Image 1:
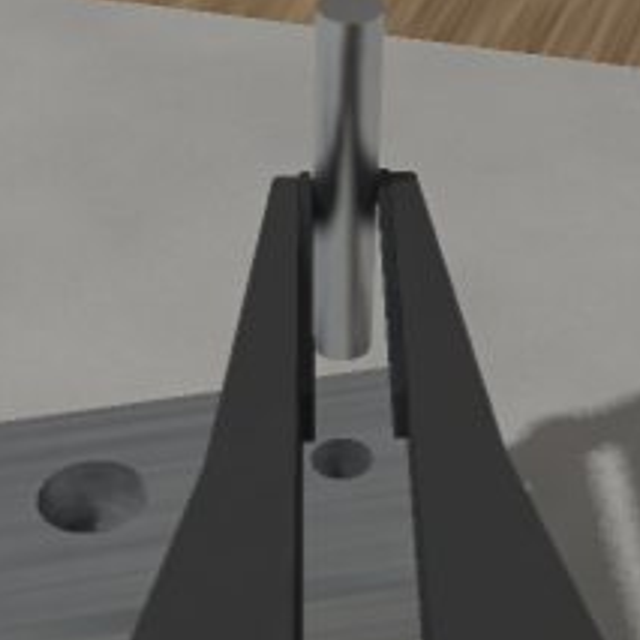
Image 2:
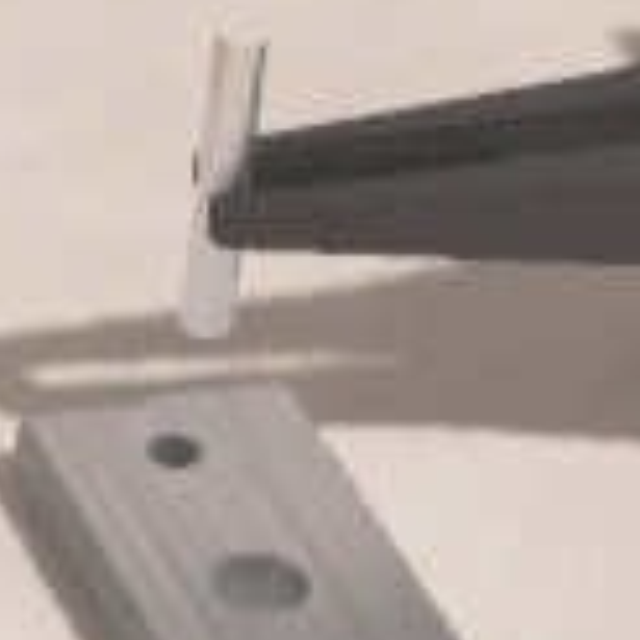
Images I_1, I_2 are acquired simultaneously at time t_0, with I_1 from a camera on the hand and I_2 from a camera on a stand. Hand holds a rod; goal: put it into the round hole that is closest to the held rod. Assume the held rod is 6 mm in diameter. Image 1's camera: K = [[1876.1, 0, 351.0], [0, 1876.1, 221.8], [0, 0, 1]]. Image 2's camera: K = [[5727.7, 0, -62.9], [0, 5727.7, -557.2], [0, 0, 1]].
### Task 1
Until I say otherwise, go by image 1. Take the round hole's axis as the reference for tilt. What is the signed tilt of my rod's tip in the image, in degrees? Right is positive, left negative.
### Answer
-1.8°
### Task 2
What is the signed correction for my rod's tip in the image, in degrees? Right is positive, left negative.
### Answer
1.8°
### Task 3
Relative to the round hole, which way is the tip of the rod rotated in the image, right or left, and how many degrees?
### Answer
Left, 1.8 degrees
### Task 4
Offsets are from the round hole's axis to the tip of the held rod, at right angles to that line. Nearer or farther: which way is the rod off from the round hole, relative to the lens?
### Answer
Nearer
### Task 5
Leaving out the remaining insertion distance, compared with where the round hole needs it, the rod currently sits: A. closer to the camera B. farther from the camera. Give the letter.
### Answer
A
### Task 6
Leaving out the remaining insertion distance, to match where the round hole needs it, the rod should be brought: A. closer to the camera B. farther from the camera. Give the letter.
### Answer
B
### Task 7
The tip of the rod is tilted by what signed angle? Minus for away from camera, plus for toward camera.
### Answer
-3.0°
